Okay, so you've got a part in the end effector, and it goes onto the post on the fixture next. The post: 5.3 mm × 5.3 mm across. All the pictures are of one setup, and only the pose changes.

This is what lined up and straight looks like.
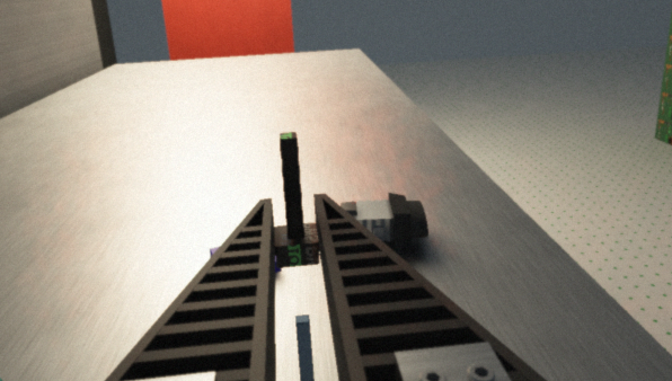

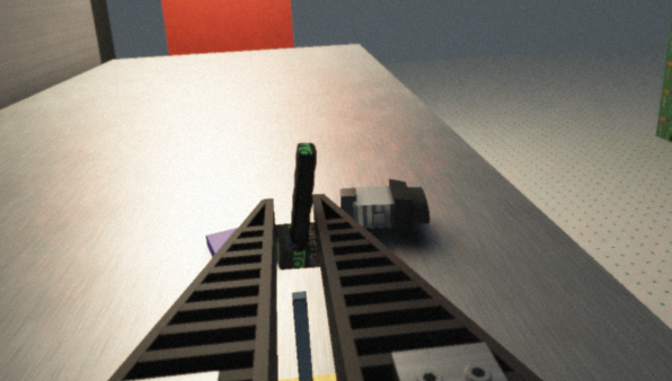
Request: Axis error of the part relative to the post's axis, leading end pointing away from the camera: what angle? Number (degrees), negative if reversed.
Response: 12

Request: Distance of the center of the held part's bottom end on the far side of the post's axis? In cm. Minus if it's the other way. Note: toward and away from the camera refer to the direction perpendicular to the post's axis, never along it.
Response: 0.8

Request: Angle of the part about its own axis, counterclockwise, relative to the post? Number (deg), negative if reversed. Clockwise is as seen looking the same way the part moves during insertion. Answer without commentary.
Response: 6
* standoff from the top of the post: 1.1 cm

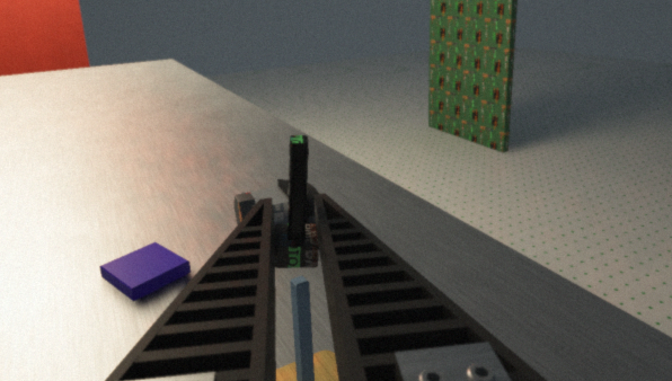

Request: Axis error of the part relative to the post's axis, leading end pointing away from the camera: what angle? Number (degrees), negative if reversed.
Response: 5

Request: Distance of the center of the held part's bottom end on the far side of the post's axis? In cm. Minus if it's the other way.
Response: -0.5

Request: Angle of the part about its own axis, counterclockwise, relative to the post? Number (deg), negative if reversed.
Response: -23
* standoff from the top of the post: 1.3 cm

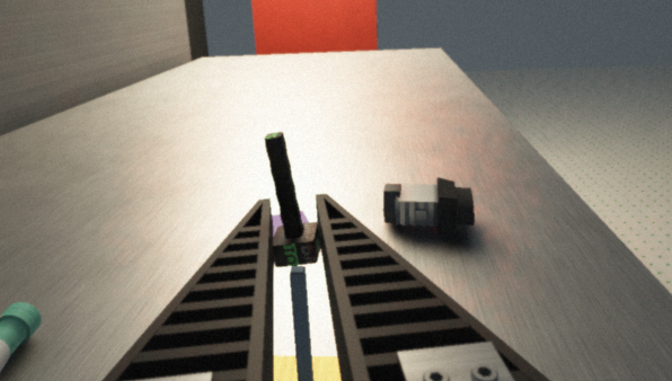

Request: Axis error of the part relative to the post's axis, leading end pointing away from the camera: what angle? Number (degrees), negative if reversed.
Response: -1

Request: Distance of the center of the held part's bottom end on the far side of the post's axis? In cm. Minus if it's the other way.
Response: 0.0

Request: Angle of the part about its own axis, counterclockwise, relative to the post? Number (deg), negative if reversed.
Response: 0
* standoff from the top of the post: 0.6 cm

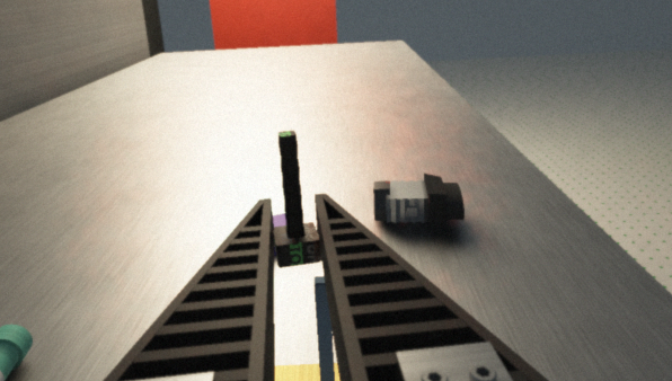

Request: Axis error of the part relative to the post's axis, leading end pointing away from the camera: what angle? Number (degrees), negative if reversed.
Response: -2

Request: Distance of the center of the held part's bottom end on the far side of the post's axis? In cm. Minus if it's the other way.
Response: 0.3

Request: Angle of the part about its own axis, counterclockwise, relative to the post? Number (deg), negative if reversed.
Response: 10
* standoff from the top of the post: 0.8 cm
